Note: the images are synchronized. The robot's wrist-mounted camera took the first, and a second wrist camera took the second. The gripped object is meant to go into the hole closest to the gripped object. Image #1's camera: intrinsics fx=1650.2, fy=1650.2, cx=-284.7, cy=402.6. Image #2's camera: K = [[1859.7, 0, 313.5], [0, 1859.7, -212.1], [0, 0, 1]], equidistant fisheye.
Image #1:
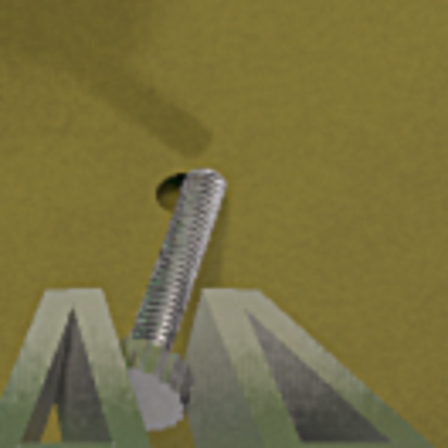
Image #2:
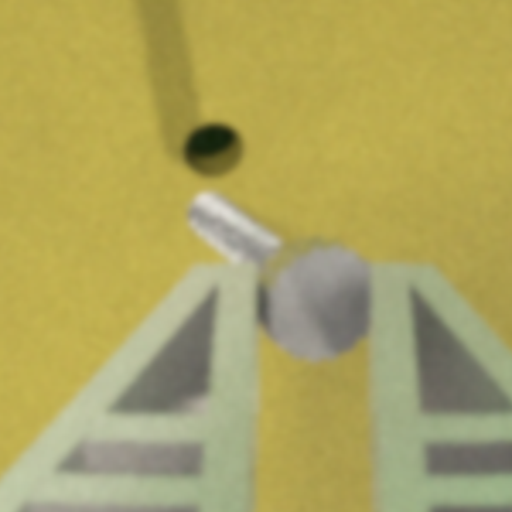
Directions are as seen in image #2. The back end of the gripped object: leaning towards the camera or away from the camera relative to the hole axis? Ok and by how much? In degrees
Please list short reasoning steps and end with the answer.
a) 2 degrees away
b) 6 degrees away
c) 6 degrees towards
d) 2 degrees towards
Tip at [207, 212]
20 mm back along its center line: [323, 303]
If it were straight, that would be at [244, 364]
The difference has a component of 32.3 px towards the camera
At about 14.42 px/mm, that's 32.3 / 14.42 = 2.2 mm
Its back end leans asin(2.2 / 20) = 6° that way, so its tip points away from the camera
Answer: c
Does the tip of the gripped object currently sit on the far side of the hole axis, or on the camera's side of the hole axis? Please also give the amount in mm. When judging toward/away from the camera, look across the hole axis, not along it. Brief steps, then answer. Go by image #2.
Image #2: tip at [207, 212], hole at [213, 150]
Image #1: tip at [206, 180], hole at [184, 193]
Let g be the gap along the axis, d the offset away from image #2's camera, and s the offset to the right in image #2
s ≈ -1.5 mm
In image #2 it looks 4.0 mm out along the axis: 0.43 g + 0.9 d + 0.01 s = 4.0
In image #1 it looks -0.8 mm out along the axis: 0.66 g - 0.75 d - 0.02 s = -0.8
Solving: g = 2.5 mm, d = 3.3 mm
Answer: 3.3 mm to the far side
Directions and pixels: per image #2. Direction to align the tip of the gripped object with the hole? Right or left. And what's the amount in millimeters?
1.5 mm right
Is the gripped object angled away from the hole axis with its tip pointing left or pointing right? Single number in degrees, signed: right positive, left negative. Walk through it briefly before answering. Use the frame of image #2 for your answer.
Tip at [207, 212]
20 mm back along its center line: [323, 303]
If it were straight, that would be at [244, 364]
The difference has a component of 91.5 px right
At about 17.15 px/mm, that's 91.5 / 17.15 = 5.3 mm
Its back end leans asin(5.3 / 20) = 15° that way, so its tip points left
Answer: -15
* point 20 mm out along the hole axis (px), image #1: [190, 389]
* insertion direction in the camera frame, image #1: [0.16, -0.75, 0.64]
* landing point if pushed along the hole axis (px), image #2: [203, 197]
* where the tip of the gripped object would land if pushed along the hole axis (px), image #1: [205, 159]
